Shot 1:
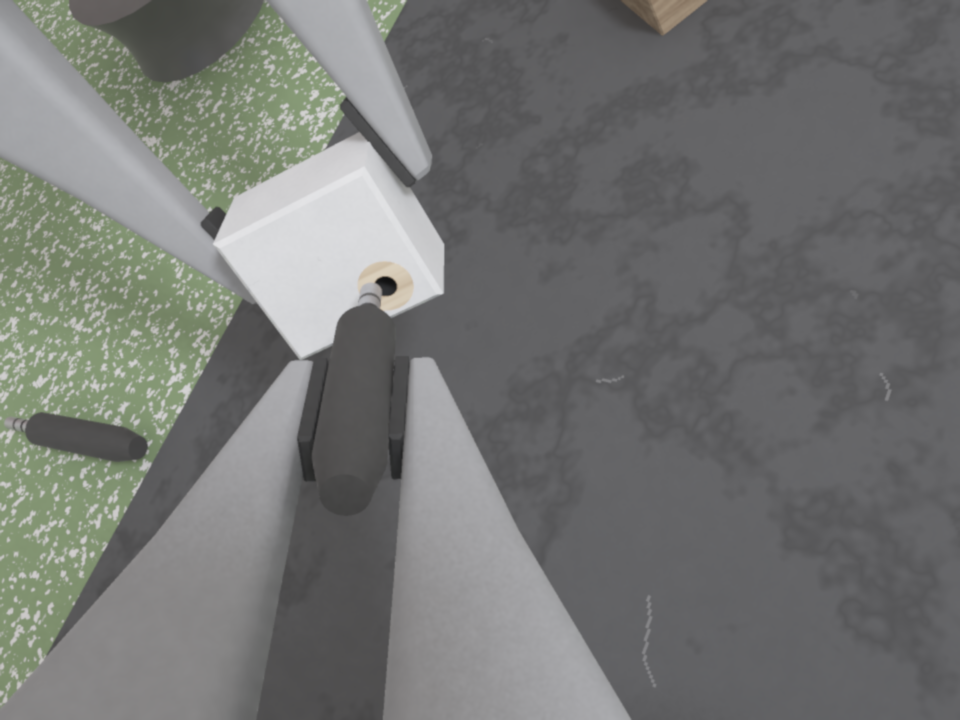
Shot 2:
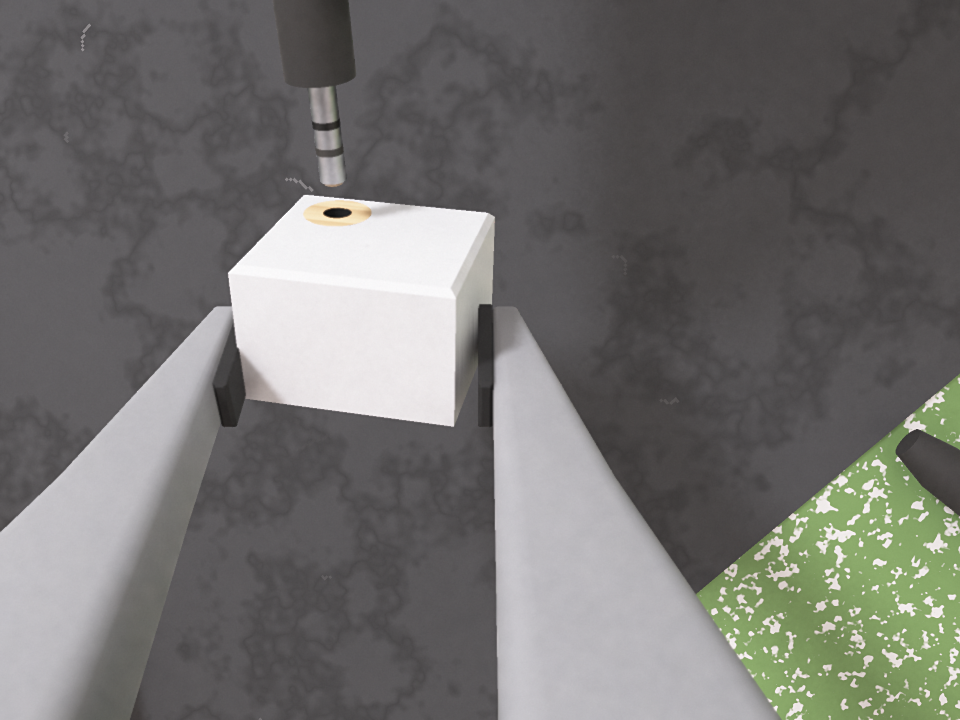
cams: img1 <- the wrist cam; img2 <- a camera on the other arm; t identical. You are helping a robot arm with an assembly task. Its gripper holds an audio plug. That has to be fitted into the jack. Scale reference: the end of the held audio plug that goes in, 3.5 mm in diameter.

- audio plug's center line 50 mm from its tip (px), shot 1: (347, 479)
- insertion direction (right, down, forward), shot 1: [-0.03, -0.55, 0.83]
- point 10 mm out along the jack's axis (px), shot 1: (382, 317)

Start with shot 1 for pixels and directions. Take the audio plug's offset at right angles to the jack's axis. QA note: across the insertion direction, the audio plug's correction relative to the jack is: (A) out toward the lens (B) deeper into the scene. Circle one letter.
B
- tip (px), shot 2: (333, 183)
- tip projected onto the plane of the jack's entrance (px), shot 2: (336, 221)

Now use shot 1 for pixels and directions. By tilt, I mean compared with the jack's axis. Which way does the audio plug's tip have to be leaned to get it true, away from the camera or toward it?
Toward

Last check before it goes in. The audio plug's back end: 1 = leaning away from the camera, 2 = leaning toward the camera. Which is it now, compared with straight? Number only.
2
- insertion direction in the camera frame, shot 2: [-0.02, 0.86, 0.52]
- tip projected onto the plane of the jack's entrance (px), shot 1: (373, 274)
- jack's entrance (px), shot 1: (385, 286)
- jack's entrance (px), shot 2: (337, 213)
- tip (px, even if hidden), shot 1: (371, 291)
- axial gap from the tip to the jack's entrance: 5.4 mm
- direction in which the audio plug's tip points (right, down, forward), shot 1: [-0.04, -0.49, 0.87]
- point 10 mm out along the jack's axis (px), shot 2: (333, 141)
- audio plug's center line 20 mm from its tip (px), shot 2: (314, 26)

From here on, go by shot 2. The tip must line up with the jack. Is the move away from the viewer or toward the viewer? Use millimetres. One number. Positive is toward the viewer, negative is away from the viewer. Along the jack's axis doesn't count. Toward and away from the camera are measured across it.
-2.8
